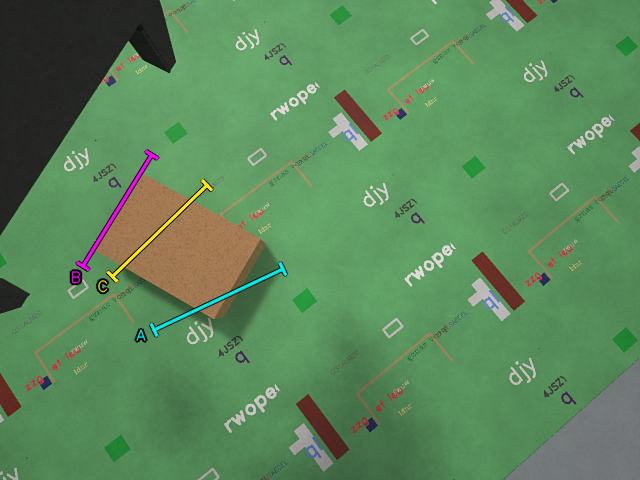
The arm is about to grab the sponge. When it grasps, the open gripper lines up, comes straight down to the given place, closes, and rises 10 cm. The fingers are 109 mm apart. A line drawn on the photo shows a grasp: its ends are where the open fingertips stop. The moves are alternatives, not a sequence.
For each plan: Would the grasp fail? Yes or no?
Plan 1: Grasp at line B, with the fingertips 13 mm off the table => Yes
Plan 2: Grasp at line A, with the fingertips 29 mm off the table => Yes
